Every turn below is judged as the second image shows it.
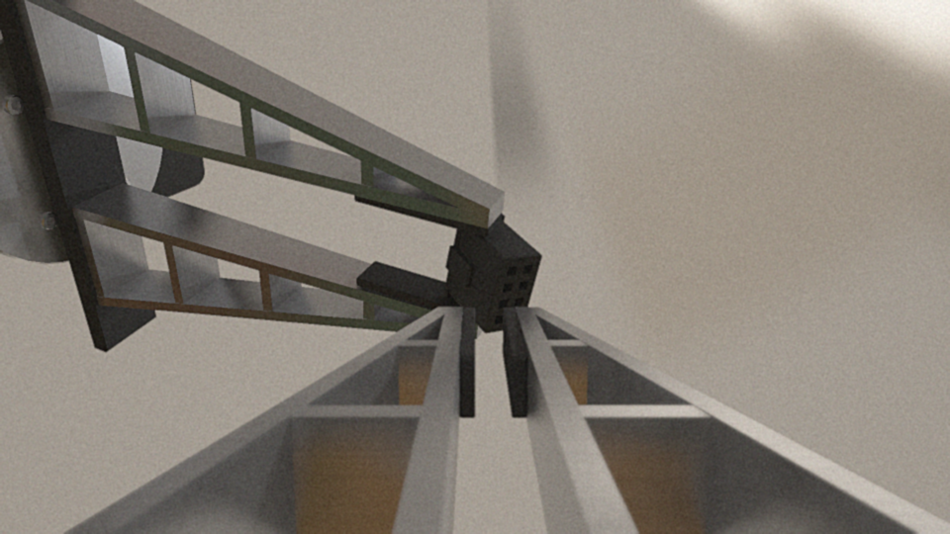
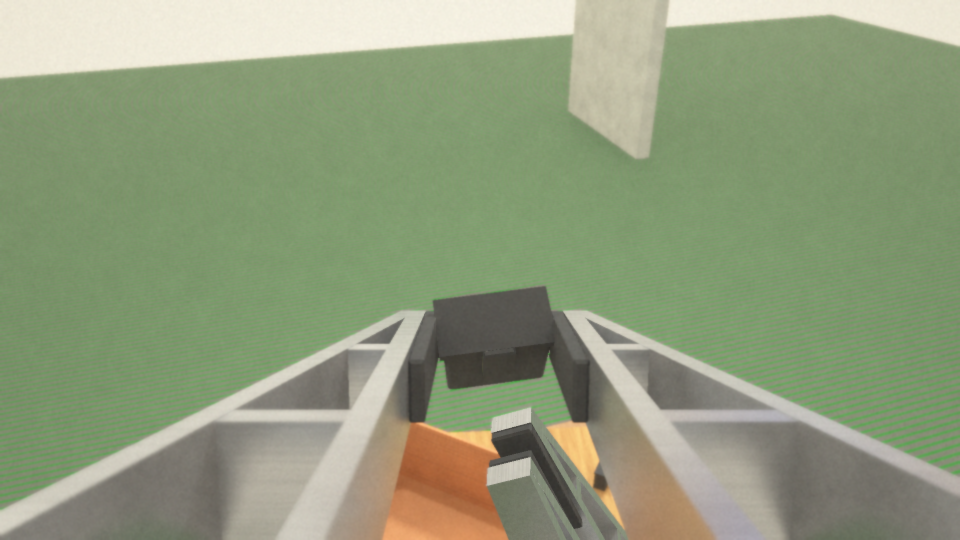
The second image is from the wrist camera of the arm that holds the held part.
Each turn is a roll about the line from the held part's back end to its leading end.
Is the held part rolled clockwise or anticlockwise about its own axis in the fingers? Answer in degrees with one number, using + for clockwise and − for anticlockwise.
-8.0

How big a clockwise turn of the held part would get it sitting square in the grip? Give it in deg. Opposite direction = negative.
+8.0

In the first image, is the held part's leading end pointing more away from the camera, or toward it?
toward
